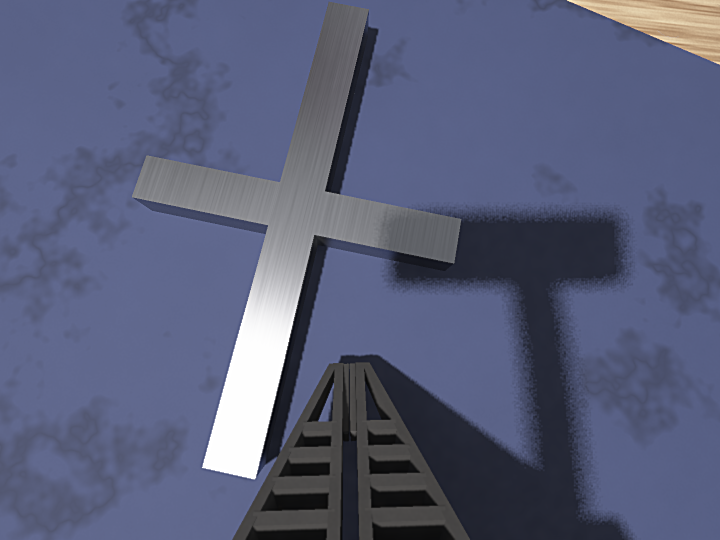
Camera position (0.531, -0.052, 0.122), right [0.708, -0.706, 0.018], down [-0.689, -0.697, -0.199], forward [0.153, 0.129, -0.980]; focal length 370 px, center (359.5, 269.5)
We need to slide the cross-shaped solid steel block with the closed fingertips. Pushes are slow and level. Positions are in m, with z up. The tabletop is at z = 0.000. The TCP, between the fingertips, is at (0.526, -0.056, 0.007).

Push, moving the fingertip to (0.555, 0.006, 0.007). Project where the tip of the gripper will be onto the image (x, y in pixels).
(283, 169)

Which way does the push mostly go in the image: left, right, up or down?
up

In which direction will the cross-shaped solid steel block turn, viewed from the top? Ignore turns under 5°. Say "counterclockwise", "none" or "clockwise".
none

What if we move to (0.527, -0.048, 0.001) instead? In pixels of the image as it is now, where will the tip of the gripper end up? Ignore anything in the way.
(336, 346)

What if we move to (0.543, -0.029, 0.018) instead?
(325, 258)

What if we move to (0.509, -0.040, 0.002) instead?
(277, 368)

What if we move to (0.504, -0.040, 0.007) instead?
(260, 381)
